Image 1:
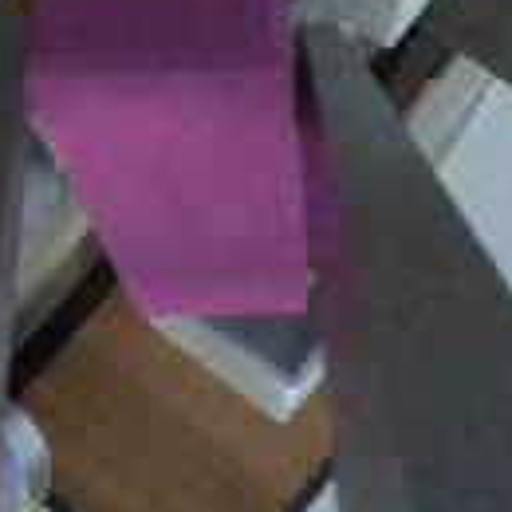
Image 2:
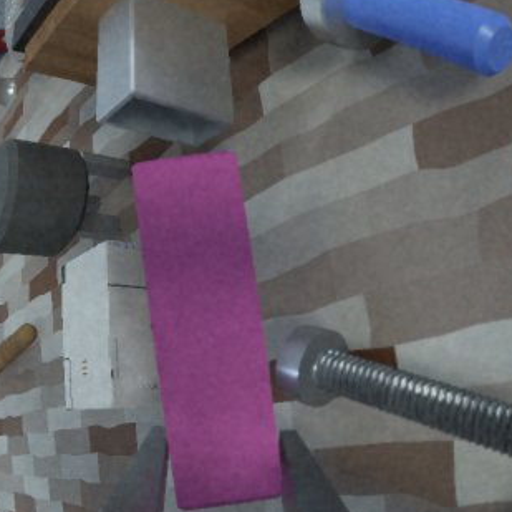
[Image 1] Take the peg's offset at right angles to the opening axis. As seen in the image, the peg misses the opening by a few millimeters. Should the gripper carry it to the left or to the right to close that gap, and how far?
To the right, 3.3 mm
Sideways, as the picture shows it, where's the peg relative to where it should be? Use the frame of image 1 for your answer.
Too far left
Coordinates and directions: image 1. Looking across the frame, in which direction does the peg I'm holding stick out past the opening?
To the left.
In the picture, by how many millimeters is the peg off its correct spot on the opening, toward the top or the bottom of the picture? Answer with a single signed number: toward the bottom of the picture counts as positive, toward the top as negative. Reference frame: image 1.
+1.7 mm
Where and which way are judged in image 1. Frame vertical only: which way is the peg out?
Toward the bottom
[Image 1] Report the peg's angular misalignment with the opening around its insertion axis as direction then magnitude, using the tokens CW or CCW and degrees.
CCW 38.7
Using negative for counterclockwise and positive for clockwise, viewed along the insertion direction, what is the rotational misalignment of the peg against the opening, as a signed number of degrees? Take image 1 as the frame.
-38.7°
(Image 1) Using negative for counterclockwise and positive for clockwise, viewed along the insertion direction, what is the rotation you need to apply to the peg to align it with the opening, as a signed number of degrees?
+38.7°
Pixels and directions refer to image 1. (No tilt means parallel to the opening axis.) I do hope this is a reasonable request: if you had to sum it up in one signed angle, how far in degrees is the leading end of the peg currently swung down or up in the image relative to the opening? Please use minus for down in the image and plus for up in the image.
-2.8°
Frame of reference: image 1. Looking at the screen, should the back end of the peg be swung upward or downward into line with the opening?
downward
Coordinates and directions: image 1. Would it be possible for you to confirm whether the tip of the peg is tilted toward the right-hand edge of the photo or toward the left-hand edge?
It is tilted toward the right-hand edge.
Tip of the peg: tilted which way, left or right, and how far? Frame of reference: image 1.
4.8° to the right
